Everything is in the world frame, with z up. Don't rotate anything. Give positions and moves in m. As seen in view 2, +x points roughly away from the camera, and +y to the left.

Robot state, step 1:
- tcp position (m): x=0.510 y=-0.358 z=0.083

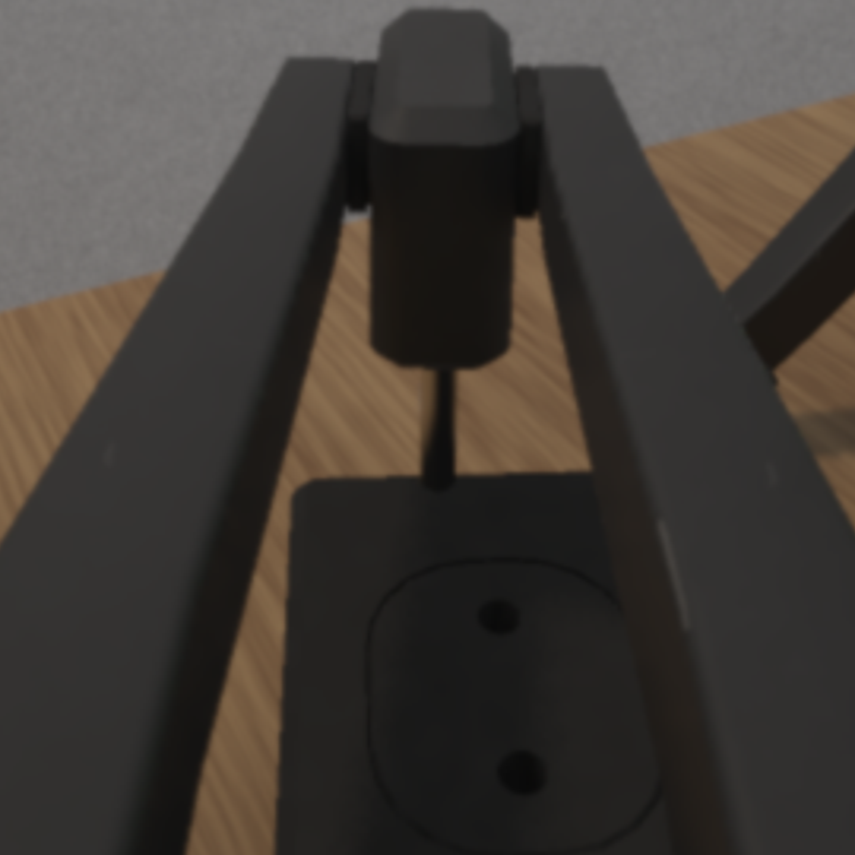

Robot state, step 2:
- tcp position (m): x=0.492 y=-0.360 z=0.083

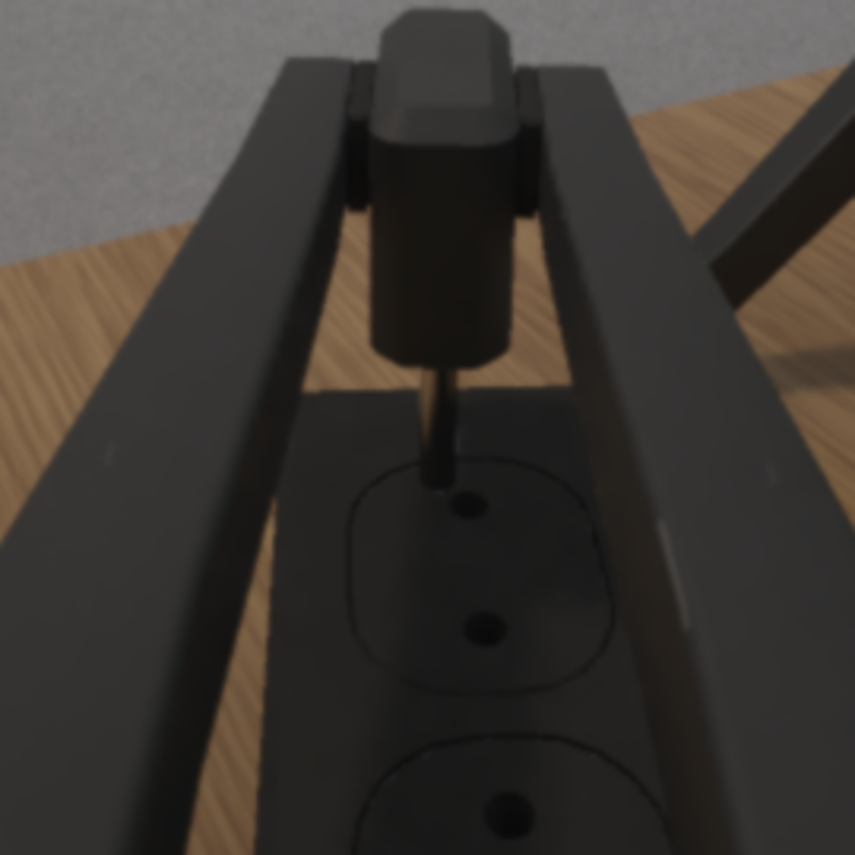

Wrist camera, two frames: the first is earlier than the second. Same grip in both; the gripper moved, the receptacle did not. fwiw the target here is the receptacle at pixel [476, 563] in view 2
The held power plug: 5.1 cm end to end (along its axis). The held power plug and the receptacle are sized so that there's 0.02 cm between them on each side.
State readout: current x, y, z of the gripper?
x=0.492 y=-0.360 z=0.083
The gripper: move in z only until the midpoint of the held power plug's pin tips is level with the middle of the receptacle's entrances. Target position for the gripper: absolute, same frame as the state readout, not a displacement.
x=0.492 y=-0.360 z=0.079
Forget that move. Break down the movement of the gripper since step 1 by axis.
x=-0.018 y=-0.002 z=0.000
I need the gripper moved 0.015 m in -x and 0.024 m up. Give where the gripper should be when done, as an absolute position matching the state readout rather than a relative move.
x=0.477 y=-0.360 z=0.107
